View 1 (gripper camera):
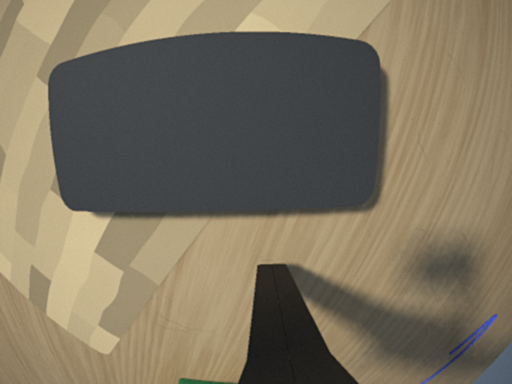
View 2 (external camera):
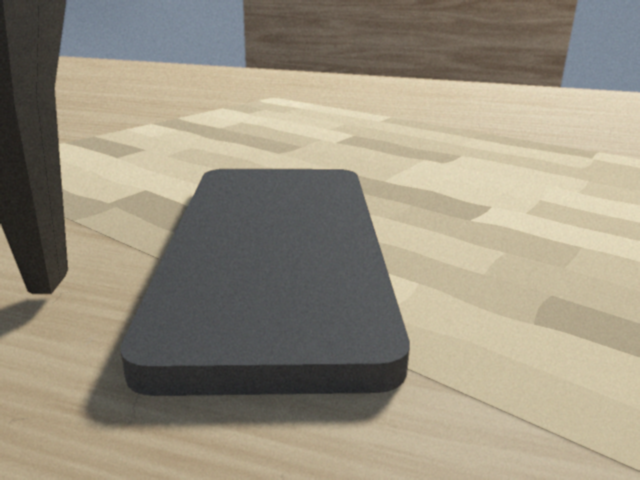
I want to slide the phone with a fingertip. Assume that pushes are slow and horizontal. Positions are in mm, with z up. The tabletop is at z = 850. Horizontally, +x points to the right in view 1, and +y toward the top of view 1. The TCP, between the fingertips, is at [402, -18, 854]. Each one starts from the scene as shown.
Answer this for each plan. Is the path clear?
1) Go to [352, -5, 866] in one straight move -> Yes.
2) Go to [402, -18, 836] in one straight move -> No.
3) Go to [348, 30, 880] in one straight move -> Yes.
